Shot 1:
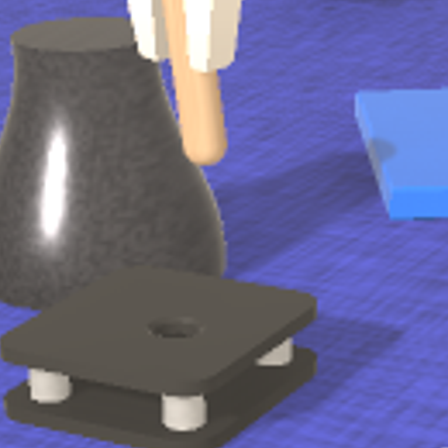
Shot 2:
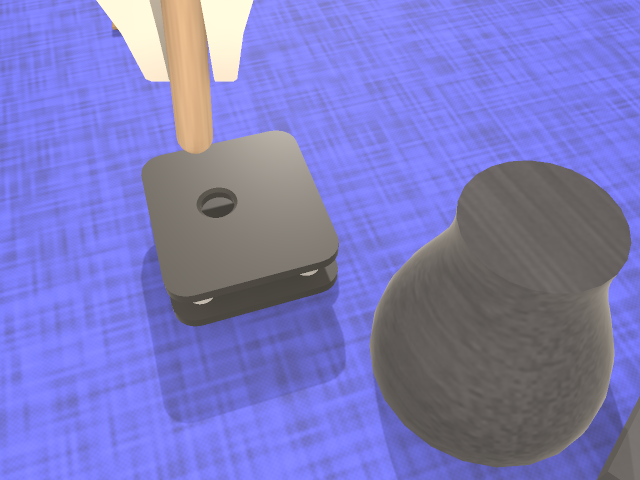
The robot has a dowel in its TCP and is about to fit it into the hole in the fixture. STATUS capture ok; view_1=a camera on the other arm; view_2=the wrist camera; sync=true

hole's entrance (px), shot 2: (217, 202)
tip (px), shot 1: (208, 164)
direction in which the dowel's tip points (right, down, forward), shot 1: [0.14, 0.89, 0.44]
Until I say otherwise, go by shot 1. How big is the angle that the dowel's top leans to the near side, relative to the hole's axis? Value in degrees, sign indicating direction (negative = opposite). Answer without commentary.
-1
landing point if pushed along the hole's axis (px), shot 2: (213, 229)
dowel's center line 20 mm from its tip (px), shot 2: (185, 27)
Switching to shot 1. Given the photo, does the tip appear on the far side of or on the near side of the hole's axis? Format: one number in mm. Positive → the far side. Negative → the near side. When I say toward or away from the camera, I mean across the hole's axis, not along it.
4.1
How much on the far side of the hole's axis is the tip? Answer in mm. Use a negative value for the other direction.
4.1
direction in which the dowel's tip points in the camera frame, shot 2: [-0.08, 0.66, 0.74]
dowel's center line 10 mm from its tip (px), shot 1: (196, 84)
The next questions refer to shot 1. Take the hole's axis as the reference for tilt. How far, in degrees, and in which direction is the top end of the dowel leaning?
6° to the left
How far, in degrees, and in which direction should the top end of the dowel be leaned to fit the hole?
6° to the right
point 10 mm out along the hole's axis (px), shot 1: (173, 250)
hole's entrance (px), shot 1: (175, 327)
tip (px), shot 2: (196, 149)
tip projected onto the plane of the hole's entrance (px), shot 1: (212, 314)
